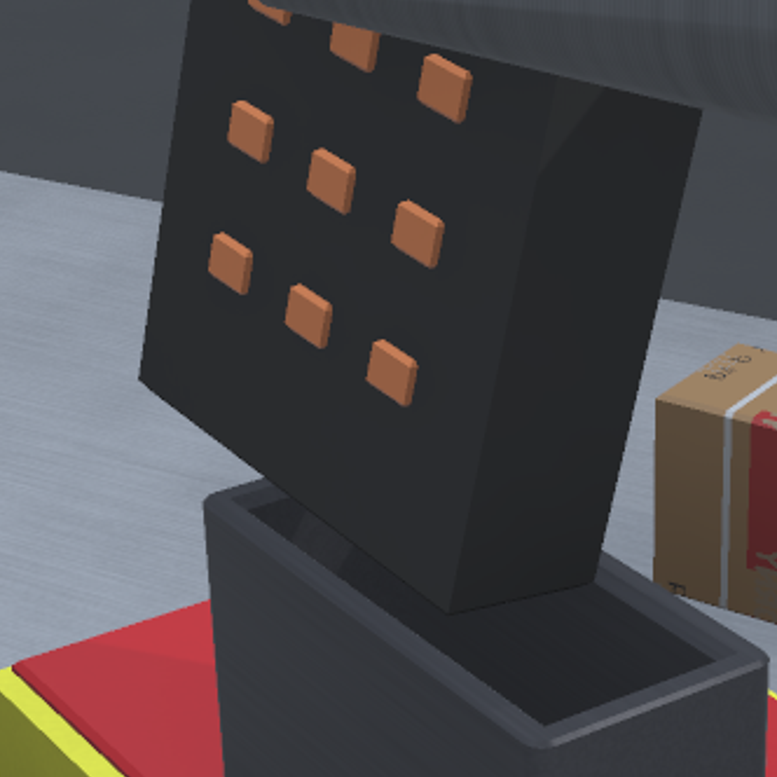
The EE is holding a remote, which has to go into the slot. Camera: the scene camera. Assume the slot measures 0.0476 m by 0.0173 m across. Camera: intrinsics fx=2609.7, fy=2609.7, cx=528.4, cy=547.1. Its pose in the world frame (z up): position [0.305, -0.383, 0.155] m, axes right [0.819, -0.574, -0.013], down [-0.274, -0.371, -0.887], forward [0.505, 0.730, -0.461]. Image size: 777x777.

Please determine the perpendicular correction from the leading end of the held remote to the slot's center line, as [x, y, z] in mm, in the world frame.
[3.8, -12.2, 0.0]
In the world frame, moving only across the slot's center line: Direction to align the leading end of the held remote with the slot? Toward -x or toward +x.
+x
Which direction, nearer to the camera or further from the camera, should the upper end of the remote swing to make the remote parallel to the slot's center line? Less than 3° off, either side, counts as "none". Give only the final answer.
none
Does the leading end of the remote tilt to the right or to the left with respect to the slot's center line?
Left
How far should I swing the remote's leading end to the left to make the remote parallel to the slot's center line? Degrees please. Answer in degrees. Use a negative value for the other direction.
-12
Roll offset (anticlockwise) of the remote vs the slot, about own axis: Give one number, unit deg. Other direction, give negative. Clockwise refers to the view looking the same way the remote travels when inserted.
+5
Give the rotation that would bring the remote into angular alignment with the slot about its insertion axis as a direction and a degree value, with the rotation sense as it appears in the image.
clockwise 5 deg
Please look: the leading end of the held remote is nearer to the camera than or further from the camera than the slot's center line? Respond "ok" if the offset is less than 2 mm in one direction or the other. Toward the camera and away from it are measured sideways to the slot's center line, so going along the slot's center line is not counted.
Further
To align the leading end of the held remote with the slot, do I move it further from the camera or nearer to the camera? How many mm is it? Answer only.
Nearer, 8 mm
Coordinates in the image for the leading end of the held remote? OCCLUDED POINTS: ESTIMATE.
(355, 484)
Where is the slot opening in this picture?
(469, 571)
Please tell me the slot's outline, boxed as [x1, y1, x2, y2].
[245, 451, 719, 716]
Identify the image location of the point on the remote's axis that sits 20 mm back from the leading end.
(393, 274)
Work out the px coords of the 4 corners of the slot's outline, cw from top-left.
(245, 499), (405, 451), (719, 651), (546, 716)
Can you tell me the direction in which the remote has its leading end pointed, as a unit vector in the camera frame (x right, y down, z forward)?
[-0.19, 0.88, 0.44]
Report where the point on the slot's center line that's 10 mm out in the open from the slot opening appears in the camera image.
(466, 467)
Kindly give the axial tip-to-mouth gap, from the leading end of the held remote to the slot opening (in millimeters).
5 mm
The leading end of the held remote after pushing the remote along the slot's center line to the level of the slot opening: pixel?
(357, 531)
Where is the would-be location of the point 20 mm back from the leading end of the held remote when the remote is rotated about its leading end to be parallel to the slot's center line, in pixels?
(345, 272)
